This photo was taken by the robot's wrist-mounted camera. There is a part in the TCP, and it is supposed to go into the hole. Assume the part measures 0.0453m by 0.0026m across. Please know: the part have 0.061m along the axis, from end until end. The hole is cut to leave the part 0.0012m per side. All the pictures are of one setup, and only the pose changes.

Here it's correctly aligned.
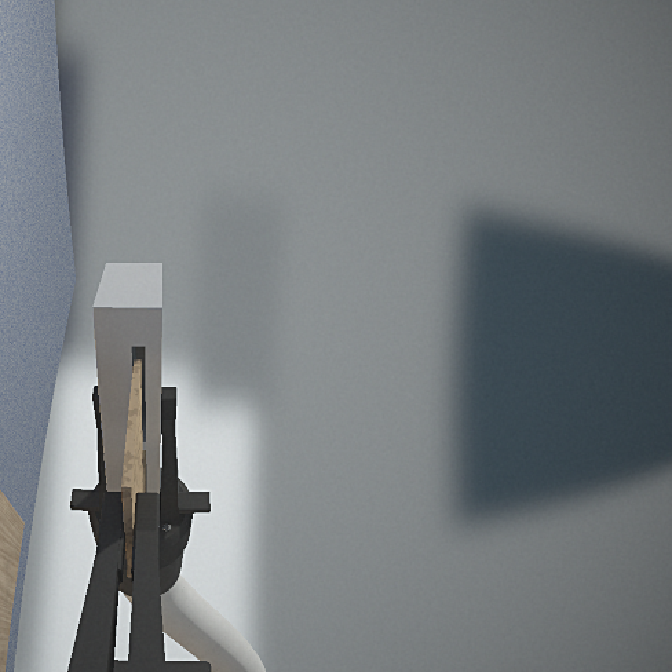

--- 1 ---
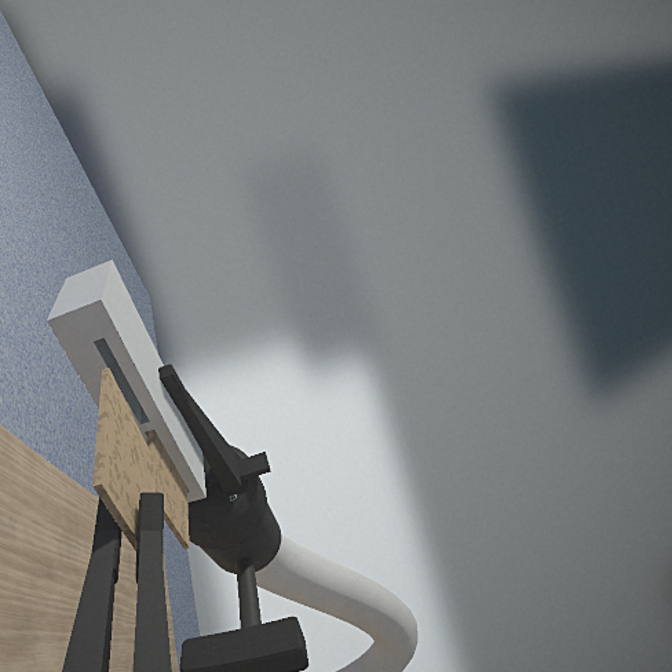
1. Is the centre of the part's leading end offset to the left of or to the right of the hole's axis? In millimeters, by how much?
3.7 mm right

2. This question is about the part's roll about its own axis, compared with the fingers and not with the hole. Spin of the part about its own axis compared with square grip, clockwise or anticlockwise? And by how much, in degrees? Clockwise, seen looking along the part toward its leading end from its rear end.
20° anticlockwise
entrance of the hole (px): [123, 383]

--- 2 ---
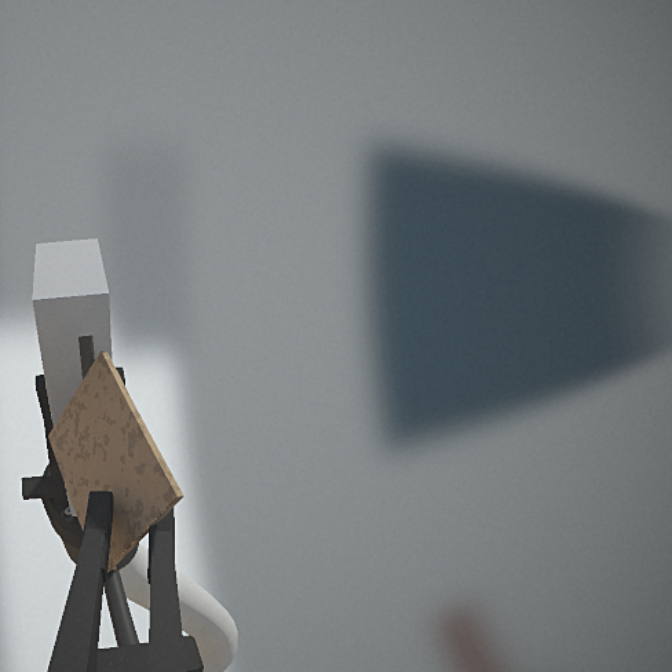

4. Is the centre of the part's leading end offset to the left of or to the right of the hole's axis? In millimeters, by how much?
5.8 mm left

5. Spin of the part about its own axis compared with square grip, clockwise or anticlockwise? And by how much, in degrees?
34° clockwise
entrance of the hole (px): [90, 388]

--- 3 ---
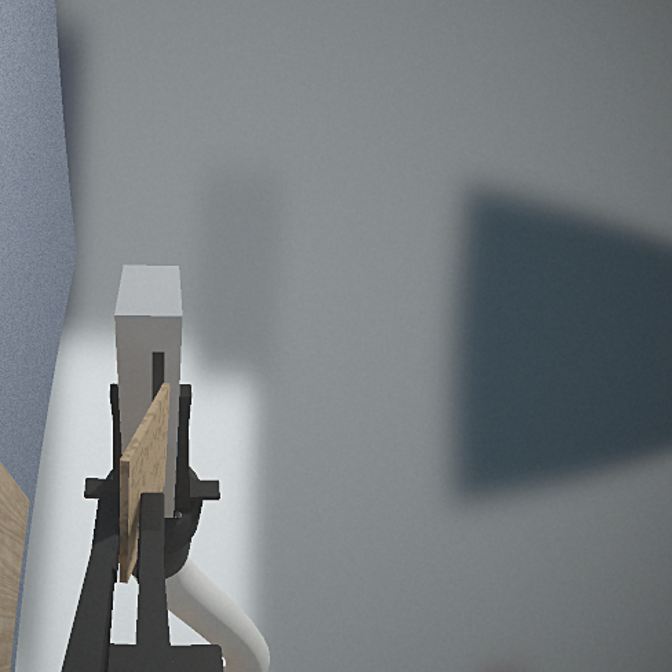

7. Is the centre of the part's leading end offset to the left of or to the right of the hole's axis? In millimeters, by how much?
2.7 mm right

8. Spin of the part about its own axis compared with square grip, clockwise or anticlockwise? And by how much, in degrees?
2° clockwise
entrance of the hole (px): [157, 399]
